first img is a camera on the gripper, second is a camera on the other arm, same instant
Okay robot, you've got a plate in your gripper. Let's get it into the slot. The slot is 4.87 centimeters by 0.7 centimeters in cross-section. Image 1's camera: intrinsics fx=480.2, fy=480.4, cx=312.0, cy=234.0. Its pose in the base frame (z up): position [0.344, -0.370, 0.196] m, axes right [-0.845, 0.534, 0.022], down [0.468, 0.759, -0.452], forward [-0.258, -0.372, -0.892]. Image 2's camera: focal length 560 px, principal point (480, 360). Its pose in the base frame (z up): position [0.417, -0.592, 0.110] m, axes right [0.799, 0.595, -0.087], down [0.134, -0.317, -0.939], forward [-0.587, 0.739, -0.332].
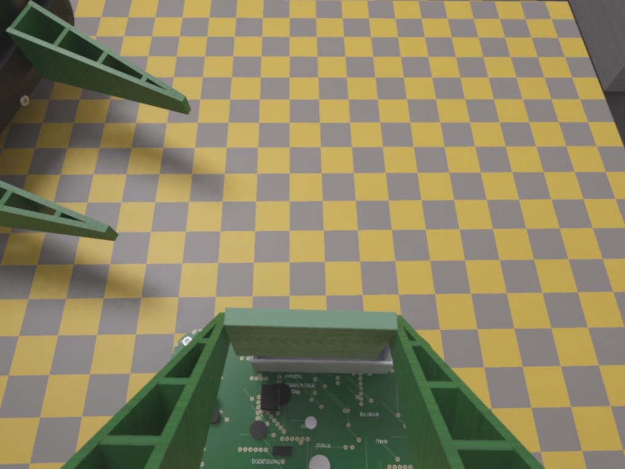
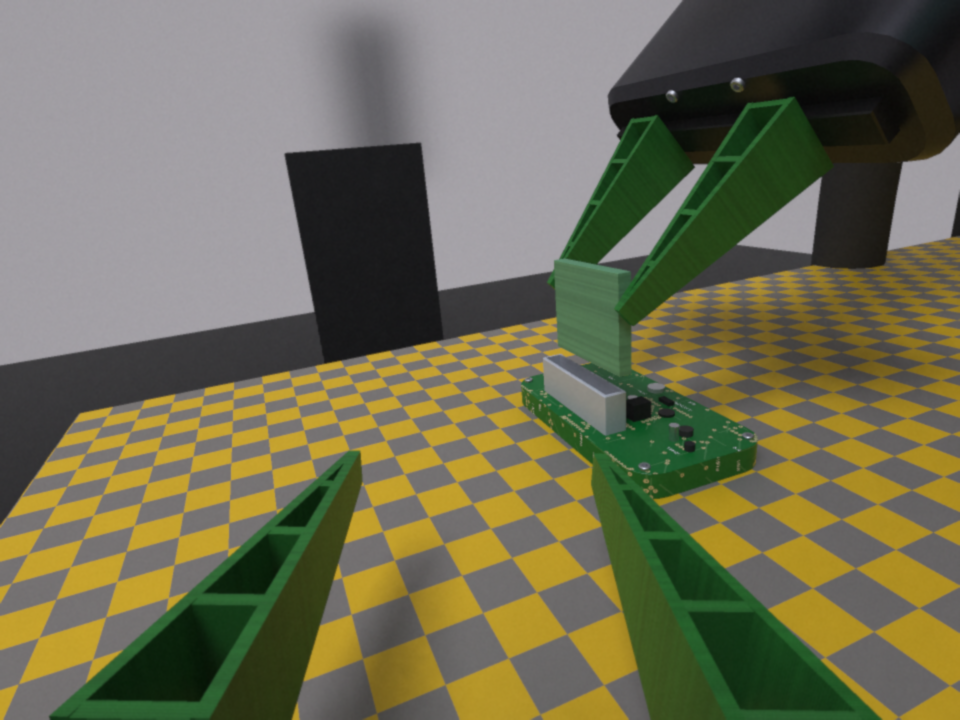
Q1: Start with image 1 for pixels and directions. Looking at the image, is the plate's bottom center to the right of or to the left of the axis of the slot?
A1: left

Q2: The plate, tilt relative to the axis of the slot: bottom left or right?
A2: left

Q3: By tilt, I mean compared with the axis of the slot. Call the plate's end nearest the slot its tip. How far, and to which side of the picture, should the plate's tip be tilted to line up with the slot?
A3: 1.7° to the right

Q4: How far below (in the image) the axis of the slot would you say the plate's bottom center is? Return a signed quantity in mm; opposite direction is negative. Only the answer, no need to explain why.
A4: 2

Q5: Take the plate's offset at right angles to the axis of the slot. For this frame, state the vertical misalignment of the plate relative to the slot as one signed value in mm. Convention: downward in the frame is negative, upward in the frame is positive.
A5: -2 mm
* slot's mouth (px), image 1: (322, 350)
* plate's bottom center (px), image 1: (306, 349)
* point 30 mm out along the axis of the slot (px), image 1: (326, 326)
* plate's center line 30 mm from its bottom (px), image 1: (310, 325)
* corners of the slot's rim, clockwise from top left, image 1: (254, 339), (390, 341), (391, 361), (253, 359)
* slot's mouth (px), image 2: (580, 372)
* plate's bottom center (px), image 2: (591, 359)
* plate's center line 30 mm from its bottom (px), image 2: (589, 284)
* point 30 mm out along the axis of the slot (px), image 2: (578, 301)
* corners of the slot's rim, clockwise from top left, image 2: (545, 357), (559, 354), (622, 390), (605, 394)
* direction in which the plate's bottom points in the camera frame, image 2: [0.09, 0.95, 0.30]
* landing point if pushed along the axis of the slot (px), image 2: (591, 376)
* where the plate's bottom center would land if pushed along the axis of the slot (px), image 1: (305, 354)

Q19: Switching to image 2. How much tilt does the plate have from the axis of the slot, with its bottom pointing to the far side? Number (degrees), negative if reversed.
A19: -1.8

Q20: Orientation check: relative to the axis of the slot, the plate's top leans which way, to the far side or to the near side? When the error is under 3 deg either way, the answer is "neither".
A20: neither
